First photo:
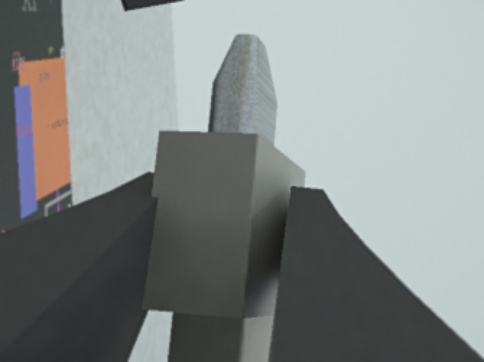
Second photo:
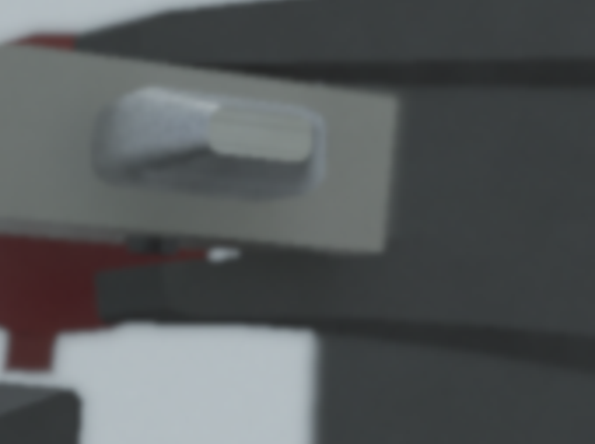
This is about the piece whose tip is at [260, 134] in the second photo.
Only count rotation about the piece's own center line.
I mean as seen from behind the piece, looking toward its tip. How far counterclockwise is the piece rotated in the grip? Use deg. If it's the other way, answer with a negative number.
11.4
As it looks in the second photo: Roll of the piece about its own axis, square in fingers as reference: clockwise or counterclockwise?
Clockwise
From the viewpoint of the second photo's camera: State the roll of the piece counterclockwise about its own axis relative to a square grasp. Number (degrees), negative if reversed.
-11.4
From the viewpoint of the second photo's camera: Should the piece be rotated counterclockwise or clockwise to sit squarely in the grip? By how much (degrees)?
Counterclockwise, 11.4°
